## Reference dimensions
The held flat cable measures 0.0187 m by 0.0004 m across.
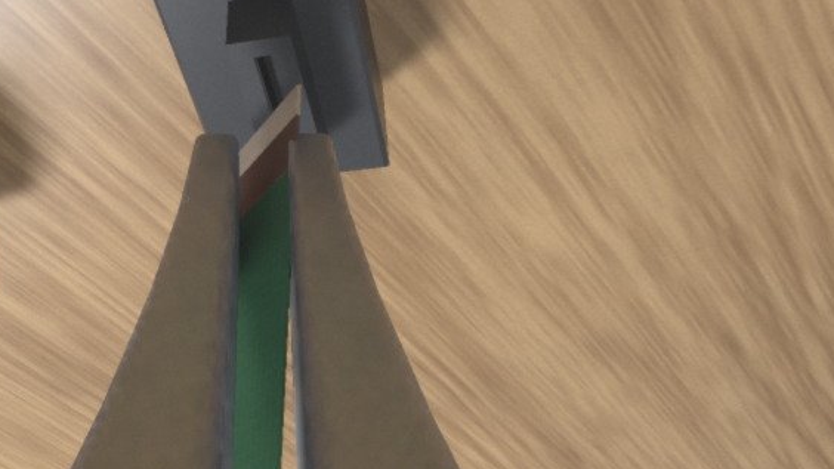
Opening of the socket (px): (280, 116)
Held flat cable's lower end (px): (262, 127)
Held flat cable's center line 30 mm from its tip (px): (243, 379)
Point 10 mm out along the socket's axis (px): (280, 182)
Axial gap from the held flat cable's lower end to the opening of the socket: 3 mm
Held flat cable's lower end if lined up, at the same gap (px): (280, 138)
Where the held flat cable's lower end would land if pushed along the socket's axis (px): (263, 105)
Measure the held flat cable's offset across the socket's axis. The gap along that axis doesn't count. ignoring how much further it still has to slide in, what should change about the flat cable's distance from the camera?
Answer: make it farther
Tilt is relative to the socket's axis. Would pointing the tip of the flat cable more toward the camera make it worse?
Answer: Yes
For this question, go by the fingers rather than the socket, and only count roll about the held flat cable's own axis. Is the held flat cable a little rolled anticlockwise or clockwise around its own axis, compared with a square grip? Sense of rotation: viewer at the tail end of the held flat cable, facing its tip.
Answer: Clockwise
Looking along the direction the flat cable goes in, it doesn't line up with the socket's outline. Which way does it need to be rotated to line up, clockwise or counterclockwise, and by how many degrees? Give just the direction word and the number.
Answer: counterclockwise 38
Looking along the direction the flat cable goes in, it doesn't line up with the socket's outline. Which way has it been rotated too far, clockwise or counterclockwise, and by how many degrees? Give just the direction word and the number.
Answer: clockwise 38
